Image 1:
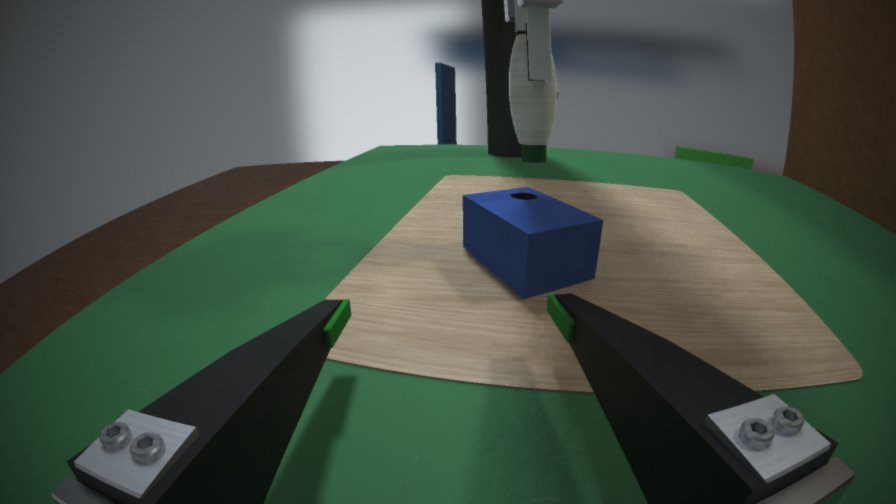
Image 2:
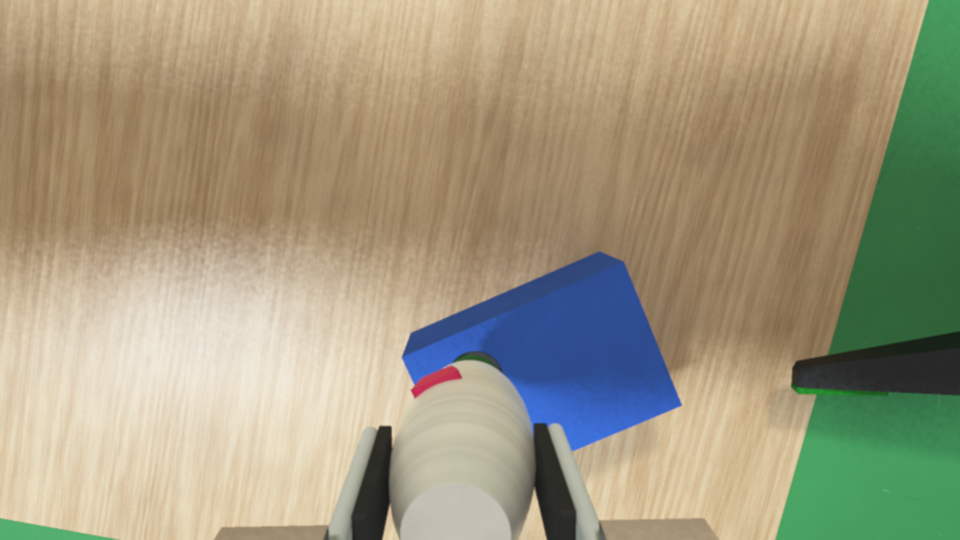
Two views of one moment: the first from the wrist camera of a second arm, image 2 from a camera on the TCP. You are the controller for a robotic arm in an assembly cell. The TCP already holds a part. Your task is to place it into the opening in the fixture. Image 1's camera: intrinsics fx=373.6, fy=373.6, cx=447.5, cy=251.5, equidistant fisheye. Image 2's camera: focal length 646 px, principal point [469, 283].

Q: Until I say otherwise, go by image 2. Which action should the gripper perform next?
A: Swing the part's rear end 3 degrees to the right, pivoting on its leading end. Move the part 1 mm to the right and 5 mm away from the viewer. Then push it straight in.
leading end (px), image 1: [533, 161]
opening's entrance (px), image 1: [524, 195]
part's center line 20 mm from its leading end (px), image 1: [533, 127]
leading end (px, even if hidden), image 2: [472, 381]
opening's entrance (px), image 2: [475, 378]
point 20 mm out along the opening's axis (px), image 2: [476, 399]
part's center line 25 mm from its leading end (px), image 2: [468, 416]
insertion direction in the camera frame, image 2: [-0.01, -0.14, 0.99]
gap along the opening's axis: 21 mm
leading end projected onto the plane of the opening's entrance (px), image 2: [471, 360]
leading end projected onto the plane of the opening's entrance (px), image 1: [532, 195]
